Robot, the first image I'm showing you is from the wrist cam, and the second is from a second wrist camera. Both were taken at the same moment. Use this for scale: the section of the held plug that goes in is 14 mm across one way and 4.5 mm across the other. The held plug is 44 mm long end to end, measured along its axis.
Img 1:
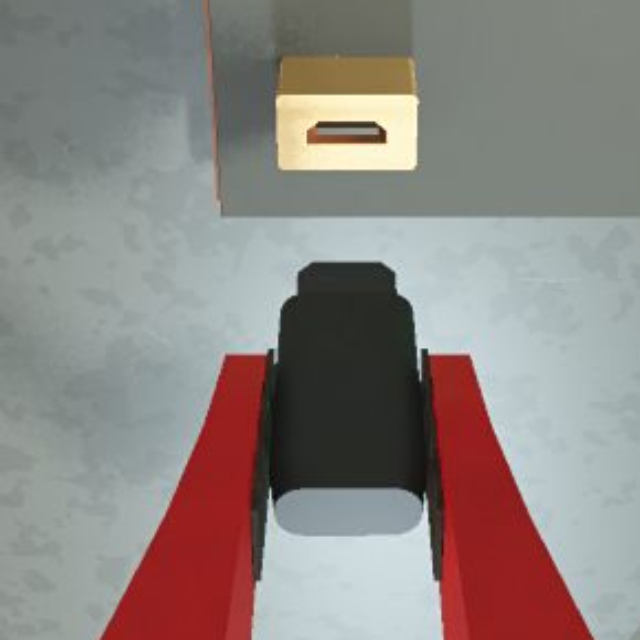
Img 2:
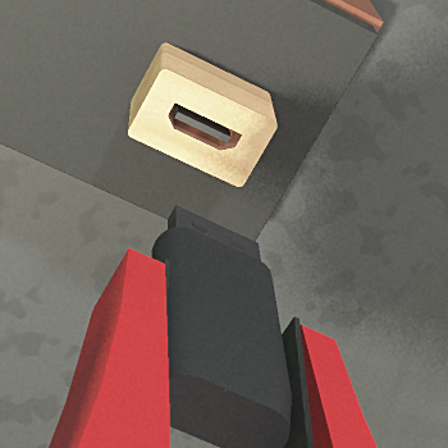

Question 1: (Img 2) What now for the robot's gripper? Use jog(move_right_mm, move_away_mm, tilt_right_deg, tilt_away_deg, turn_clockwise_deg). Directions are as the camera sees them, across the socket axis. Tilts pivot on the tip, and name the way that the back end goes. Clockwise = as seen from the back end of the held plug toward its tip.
jog(0.0, 0.0, 0, 0, 0)
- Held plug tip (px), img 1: (346, 273)
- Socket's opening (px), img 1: (346, 133)
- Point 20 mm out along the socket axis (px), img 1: (346, 193)
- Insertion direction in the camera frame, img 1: [0.00, -0.47, 0.88]
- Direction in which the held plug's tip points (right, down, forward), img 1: [-0.01, -0.47, 0.88]
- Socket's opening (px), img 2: (202, 129)
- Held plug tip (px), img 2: (210, 235)
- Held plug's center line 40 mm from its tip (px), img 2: (220, 397)
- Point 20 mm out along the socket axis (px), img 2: (206, 174)
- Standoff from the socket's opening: 42 mm
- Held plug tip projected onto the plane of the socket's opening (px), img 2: (202, 129)
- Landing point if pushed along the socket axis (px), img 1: (347, 133)
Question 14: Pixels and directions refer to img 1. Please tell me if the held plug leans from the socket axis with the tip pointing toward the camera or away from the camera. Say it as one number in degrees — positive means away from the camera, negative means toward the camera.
0
